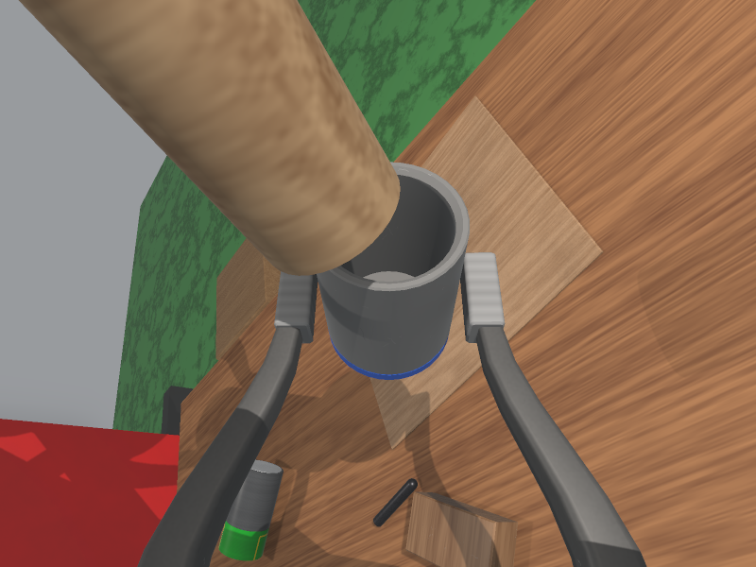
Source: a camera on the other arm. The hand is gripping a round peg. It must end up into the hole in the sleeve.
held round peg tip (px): (329, 212)
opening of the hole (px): (388, 220)
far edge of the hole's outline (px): (383, 170)
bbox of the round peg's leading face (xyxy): [264, 157, 399, 275]
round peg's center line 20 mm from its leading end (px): (268, 131)
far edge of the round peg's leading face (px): (332, 163)
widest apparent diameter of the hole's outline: 136 px
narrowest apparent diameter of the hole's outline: 107 px
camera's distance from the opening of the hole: 11.9 cm
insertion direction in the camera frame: [0.02, 0.52, 0.85]
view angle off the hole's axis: 38°
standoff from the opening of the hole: 13.2 mm
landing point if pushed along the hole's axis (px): (335, 253)
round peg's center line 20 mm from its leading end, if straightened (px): (317, 131)
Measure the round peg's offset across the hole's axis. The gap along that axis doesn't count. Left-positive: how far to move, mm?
-11.6 mm
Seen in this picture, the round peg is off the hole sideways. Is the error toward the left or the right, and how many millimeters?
Toward the left, 11.6 mm
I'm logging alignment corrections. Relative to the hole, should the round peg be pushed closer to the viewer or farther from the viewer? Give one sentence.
It should be pushed farther from the viewer.
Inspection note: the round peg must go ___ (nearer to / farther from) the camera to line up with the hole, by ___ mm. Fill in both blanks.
Farther from, 7.5 mm
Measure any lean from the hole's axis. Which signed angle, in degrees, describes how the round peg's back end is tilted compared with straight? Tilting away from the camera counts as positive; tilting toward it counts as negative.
+9°
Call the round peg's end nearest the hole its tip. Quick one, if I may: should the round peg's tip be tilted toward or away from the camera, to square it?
Away
